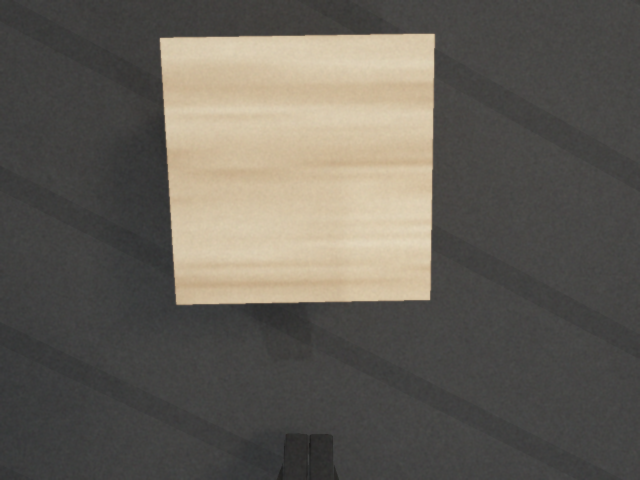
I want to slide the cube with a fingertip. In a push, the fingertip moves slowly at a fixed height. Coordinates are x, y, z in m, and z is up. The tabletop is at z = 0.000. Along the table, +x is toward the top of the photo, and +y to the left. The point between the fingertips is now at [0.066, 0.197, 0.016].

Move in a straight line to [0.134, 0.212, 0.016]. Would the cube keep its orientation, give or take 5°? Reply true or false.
false
